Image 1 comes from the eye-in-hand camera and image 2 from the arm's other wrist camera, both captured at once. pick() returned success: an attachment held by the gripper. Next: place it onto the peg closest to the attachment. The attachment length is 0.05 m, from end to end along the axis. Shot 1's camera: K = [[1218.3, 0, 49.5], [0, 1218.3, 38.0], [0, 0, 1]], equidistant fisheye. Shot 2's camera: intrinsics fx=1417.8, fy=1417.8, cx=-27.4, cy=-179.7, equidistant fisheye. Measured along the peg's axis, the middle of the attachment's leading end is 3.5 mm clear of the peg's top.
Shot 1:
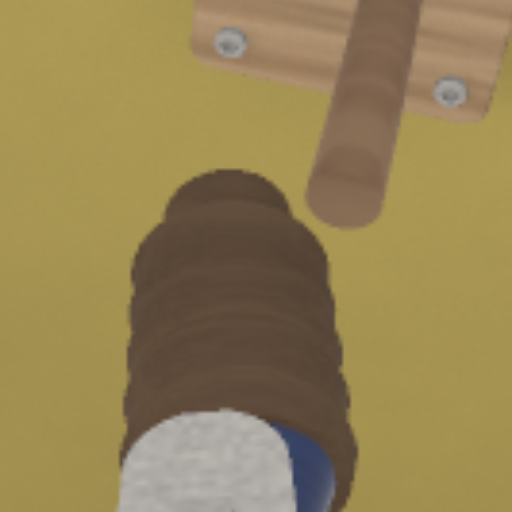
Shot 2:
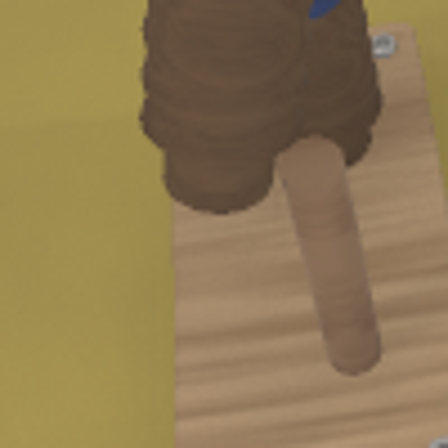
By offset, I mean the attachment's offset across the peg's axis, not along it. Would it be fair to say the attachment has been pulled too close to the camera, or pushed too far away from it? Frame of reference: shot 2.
pulled
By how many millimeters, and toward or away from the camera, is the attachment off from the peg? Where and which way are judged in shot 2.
1.2 mm toward the camera.
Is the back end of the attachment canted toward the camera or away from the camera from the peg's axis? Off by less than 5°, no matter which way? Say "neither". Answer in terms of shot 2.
Away
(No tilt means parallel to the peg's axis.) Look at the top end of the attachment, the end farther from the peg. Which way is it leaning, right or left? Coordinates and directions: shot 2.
Right
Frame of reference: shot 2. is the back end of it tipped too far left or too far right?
right
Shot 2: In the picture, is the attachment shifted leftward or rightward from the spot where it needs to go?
It's shifted leftward.
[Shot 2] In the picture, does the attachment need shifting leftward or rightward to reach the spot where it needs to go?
It needs shifting rightward.
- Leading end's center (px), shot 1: [227, 222]
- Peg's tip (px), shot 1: [343, 200]
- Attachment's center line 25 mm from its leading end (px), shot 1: [236, 406]
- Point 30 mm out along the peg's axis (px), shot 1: [271, 465]
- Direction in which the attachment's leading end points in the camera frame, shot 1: [0.09, -0.44, 0.90]
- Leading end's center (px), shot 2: [217, 179]
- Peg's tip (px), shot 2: [311, 163]
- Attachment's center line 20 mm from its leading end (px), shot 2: [227, 27]
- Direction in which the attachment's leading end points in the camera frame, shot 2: [0.04, 0.90, 0.43]
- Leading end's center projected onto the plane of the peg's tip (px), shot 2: [223, 198]
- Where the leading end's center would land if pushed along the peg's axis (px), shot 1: [236, 197]
